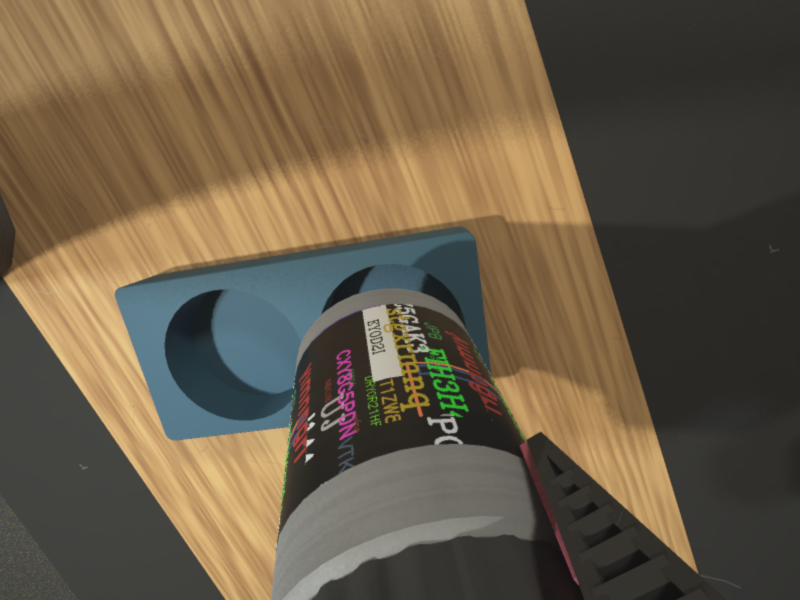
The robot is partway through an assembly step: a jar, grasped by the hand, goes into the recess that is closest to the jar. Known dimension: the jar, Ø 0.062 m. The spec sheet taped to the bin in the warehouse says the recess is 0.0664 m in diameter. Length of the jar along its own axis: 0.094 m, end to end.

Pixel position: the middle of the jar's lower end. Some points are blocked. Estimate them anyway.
[385, 362]
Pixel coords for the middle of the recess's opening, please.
[392, 336]
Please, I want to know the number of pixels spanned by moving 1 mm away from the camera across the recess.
2.1
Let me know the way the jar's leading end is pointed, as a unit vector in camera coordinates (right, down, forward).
[-0.15, -0.48, 0.86]
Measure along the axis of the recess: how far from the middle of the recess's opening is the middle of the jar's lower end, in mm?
36.7 mm
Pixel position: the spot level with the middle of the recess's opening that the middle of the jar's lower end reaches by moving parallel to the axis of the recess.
[392, 327]
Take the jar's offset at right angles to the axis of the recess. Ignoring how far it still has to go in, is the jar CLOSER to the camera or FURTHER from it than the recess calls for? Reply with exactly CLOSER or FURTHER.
CLOSER
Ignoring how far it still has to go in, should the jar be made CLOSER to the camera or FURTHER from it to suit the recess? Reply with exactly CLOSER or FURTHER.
FURTHER
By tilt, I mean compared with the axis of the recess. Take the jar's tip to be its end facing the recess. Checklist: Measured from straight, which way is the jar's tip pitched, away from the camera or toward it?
The tip is pitched 11° toward the camera.
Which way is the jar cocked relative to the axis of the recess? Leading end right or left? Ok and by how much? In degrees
Left, 14°
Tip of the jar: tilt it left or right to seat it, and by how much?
Right by 14°
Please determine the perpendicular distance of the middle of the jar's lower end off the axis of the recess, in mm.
4.2 mm
